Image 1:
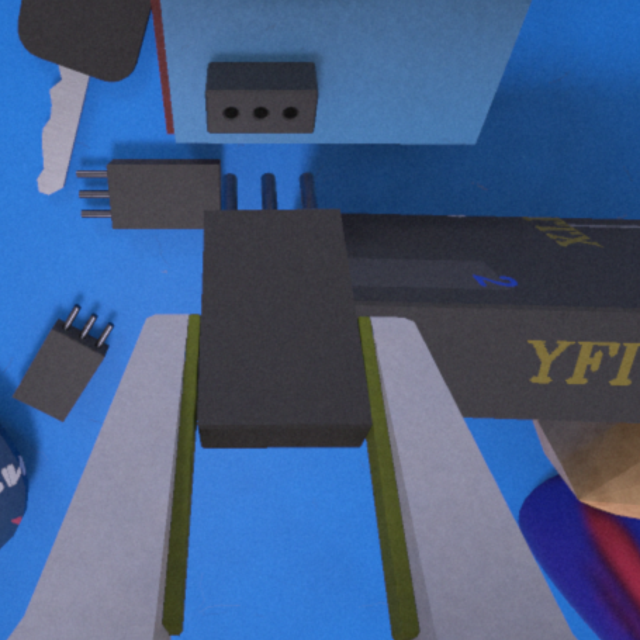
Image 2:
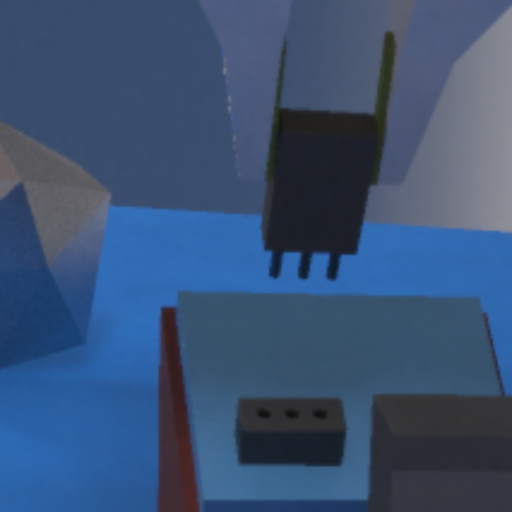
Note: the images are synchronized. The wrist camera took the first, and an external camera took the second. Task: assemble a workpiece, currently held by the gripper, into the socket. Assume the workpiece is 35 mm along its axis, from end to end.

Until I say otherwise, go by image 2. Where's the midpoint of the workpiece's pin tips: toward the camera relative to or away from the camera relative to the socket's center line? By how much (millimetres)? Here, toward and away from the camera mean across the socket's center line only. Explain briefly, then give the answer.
Image 2: leading end at [303, 275], socket at [292, 412]
Image 1: leading end at [268, 178], socket at [261, 114]
Let g be the gap along the axis, d the offset away from image 2's camera, and s the offset to the right in image 2
s ≈ -1.0 mm
In image 2 it looks 24.2 mm out along the axis: 0.74 g + 0.67 d = 24.2
In image 1 it looks 8.2 mm out along the axis: 0.58 g - 0.79 d + 0.18 s = 8.2
Solving: g = 25.4 mm, d = 8.1 mm
Answer: away, 8.1 mm
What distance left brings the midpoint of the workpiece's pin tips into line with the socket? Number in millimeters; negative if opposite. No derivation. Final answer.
-1.0
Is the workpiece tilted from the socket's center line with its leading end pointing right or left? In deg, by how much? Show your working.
Leading end at [303, 275]
30 mm back along its center line: [325, 145]
If it were straight, that would be at [319, 137]
The difference has a component of 6.8 px right
At about 6.0 px/mm, that's 6.8 / 6.0 = 1.1 mm
Its back end leans asin(1.1 / 30) = 2° that way, so its leading end points left
Answer: left, 2°
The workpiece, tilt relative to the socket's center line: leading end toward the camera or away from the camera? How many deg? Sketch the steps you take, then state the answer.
If it were straight, the workpiece would be seen about 50° from end-on
It's seen about 47° from end-on
Its back end leans 50 - 47 = 3° toward the camera, so its leading end points away from the camera
Answer: away, 3°
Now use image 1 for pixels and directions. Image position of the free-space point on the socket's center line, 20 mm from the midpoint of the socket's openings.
[262, 194]
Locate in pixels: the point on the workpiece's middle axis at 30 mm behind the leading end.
[280, 390]
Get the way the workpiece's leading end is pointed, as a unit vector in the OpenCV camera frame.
[0.00, -0.81, 0.59]
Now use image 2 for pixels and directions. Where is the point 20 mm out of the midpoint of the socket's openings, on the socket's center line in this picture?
[302, 329]
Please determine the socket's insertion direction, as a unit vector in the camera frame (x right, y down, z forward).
[-0.19, 0.64, 0.74]
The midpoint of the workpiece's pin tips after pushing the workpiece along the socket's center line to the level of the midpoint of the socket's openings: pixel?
[290, 382]
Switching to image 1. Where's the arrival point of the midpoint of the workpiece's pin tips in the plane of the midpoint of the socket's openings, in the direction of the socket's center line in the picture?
[265, 71]
